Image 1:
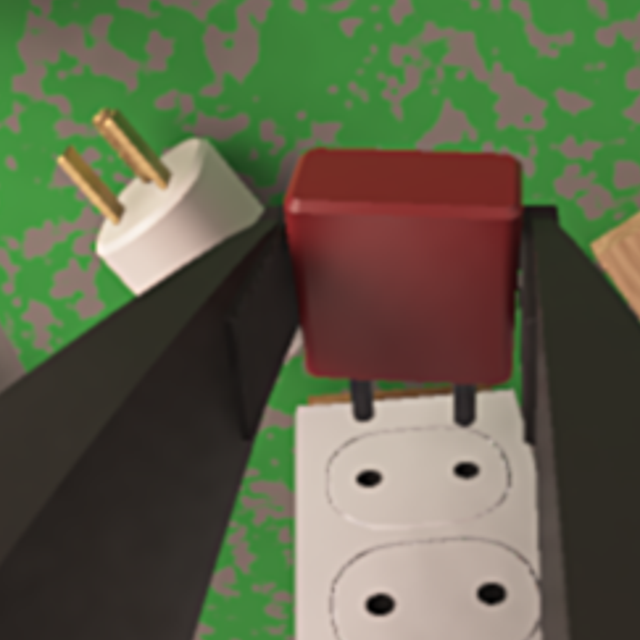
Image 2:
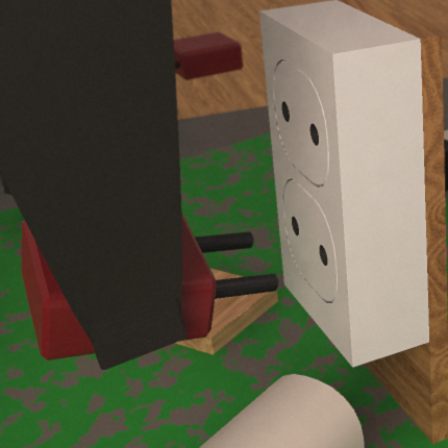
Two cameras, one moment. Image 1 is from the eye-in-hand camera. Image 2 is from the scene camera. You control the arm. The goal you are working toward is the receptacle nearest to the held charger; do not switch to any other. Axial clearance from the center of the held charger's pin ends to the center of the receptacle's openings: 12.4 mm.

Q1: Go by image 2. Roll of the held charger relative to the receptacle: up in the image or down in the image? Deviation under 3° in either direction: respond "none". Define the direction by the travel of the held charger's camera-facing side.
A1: Down

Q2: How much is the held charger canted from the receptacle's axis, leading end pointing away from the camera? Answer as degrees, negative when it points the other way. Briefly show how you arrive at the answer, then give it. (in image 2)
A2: If it were straight, the held charger would be seen about 75° from end-on
It's seen about 71° from end-on
Its rear end leans 75 - 71 = 4° toward the camera, so its leading end points away from the camera
Answer: 4

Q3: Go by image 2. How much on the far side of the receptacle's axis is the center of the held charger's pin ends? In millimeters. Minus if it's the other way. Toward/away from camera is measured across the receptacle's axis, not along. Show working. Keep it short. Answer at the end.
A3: Image 2: leading end at (263, 260), receptacle at (308, 240)
Image 1: leading end at (413, 418), receptacle at (417, 474)
Let g be the gap along the axis, d the offset away from image 2's camera, and s the offset downward in image 2
s ≈ 2.0 mm
In image 2 it looks 12.1 mm out along the axis: 0.95 g + 0.31 d = 12.1
In image 1 it looks -0.2 mm across the axis (right is positive): 0.85 d - 0.53 s = -0.2
Solving: g = 12.4 mm, d = 1.0 mm
Answer: 1.0

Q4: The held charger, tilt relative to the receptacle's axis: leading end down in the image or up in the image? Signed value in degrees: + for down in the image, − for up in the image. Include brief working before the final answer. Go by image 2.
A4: Leading end at (263, 260)
50 mm back along its center line: (53, 283)
If it were straight, that would be at (56, 315)
The difference has a component of 31.0 px up in the image
At about 4.4 px/mm, that's 31.0 / 4.4 = 7.0 mm
Its rear end leans asin(7.0 / 50) = 8° that way, so its leading end points down in the image
Answer: 8

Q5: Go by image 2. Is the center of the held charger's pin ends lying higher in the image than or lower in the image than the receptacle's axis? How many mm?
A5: 2.0 mm lower
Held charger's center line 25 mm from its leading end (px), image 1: (410, 320)
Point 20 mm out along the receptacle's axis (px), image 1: (413, 393)
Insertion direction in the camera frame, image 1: [-0.02, 0.87, 0.50]
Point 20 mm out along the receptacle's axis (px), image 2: (233, 259)
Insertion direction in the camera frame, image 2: [0.88, -0.20, 0.43]
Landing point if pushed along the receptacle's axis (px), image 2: (309, 248)
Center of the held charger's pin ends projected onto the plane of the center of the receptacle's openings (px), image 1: (416, 467)
